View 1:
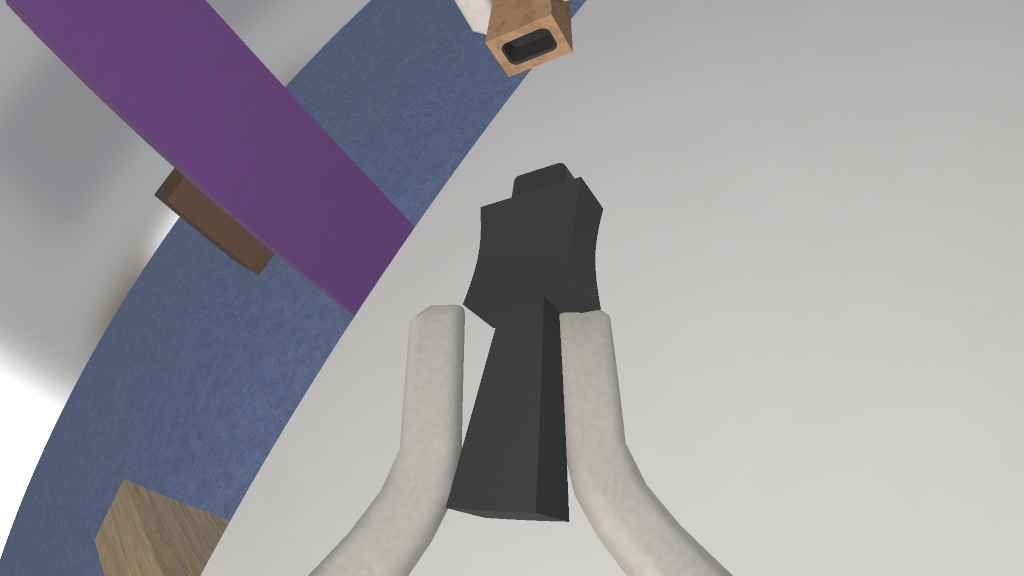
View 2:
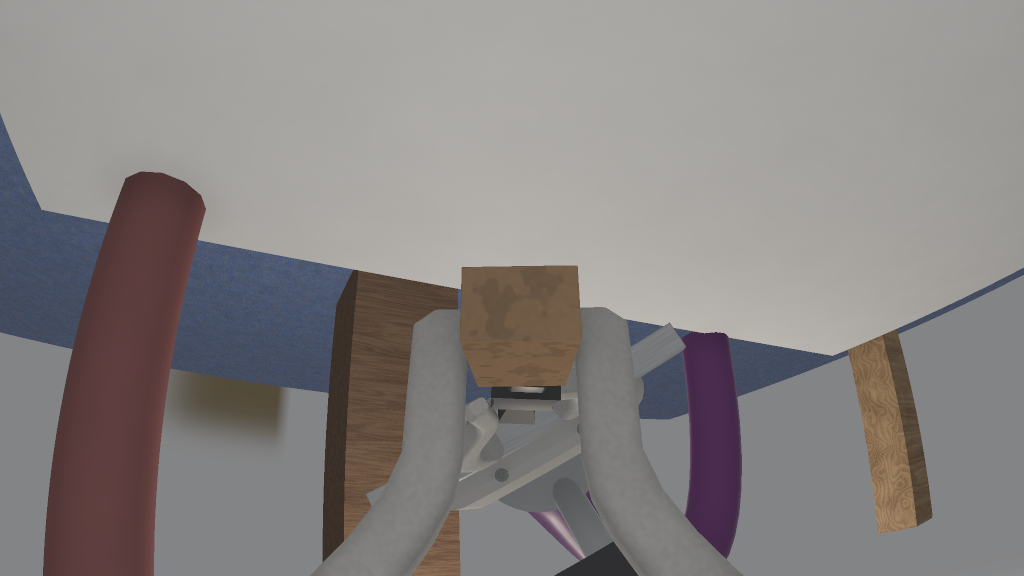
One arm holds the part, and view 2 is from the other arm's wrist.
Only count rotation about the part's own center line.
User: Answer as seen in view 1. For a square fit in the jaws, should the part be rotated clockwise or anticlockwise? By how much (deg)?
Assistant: Clockwise, 31°

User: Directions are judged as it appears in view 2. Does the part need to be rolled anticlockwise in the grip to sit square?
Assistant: Yes

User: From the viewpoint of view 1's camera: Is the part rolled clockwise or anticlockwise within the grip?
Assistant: Anticlockwise
